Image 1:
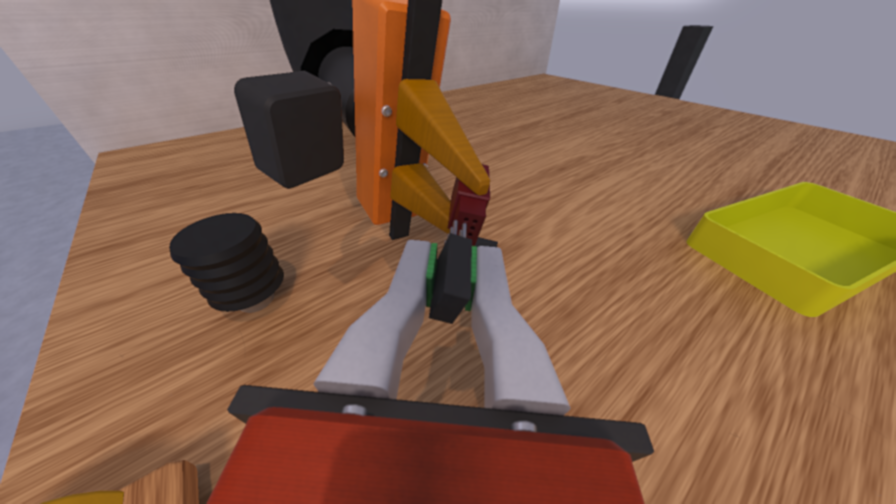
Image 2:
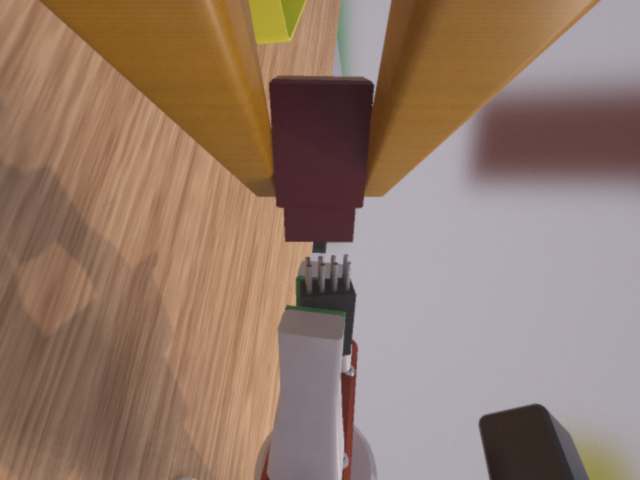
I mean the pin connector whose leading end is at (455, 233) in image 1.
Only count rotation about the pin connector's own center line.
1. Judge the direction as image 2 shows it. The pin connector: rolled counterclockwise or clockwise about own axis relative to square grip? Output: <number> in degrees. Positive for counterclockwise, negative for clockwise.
17
